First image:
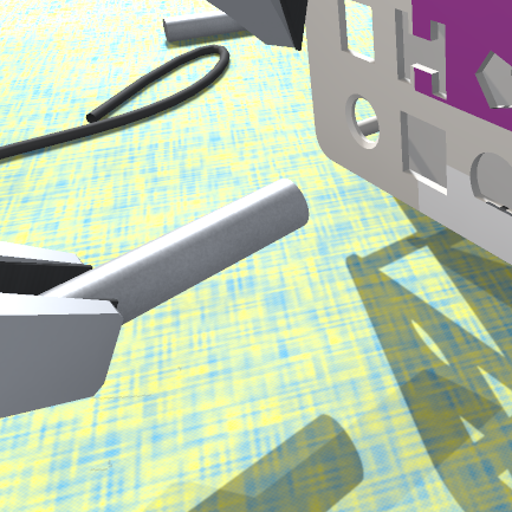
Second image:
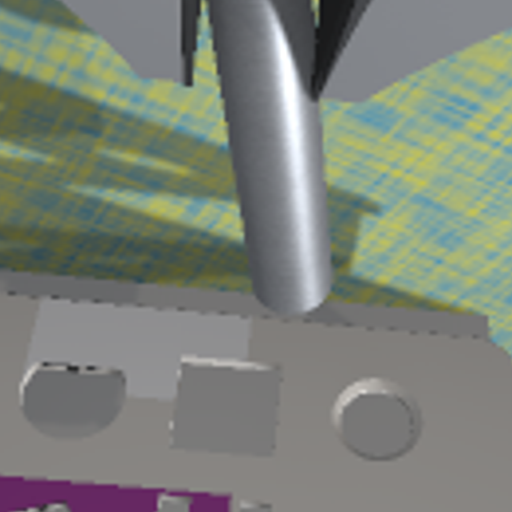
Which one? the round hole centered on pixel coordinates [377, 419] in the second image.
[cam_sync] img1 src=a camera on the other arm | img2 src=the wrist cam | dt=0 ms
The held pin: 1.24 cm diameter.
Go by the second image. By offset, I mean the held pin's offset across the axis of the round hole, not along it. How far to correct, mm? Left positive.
-18.0 mm

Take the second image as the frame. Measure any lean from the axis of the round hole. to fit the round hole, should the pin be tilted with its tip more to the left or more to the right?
left

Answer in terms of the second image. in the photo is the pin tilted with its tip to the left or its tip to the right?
right

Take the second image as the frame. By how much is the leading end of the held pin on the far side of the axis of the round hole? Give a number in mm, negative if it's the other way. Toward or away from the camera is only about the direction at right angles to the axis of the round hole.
2.9

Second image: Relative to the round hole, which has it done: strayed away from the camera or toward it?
away
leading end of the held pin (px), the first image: [291, 202]
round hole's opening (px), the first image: [361, 121]
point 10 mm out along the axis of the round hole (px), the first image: [331, 132]
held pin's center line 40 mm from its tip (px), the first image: [132, 284]
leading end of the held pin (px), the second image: [292, 280]
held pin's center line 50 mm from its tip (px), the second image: [264, 41]
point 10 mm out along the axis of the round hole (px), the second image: [385, 391]
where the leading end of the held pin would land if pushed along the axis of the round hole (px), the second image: [279, 384]
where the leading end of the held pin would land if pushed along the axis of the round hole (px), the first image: [402, 159]

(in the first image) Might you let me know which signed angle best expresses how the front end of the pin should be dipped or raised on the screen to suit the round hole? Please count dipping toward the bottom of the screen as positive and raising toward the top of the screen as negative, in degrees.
+5°

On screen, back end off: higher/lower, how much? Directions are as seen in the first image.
Lower, 5°

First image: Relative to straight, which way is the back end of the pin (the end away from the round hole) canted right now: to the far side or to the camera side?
Camera side

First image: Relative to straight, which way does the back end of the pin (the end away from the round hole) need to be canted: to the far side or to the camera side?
Far side
